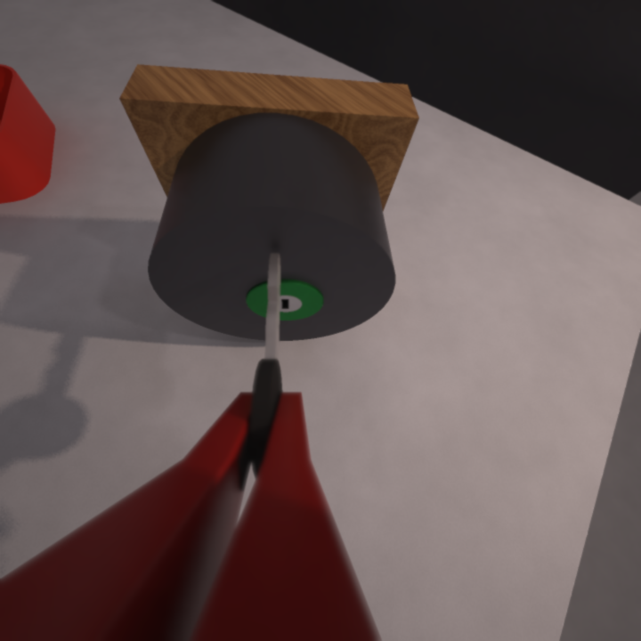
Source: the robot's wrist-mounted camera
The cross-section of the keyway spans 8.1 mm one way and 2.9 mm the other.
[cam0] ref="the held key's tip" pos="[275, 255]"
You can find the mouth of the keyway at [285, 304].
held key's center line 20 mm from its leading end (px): [273, 313]
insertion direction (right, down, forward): [-0.03, -0.90, 0.44]

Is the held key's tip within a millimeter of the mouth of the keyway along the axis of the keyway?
yes
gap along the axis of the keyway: 0 mm
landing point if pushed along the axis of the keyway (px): [275, 255]
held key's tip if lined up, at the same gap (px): [285, 304]
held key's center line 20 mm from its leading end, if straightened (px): [273, 313]

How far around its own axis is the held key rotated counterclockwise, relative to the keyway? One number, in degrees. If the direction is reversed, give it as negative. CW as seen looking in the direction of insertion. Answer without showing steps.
4

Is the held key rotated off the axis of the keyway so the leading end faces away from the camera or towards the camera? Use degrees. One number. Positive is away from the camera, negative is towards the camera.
-1

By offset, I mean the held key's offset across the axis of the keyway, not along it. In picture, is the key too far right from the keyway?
No

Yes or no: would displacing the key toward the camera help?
No

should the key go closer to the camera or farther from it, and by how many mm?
farther from the camera, 31 mm
